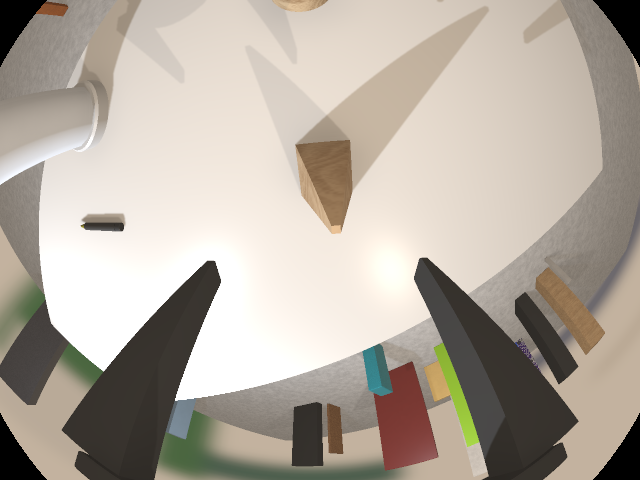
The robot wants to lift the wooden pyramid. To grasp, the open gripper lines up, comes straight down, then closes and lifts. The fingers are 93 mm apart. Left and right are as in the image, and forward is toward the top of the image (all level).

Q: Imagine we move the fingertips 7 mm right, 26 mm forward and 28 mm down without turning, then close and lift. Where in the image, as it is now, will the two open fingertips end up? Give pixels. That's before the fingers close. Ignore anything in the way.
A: (239, 196) and (417, 195)

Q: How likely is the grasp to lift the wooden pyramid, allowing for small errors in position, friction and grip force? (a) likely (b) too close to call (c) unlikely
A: a
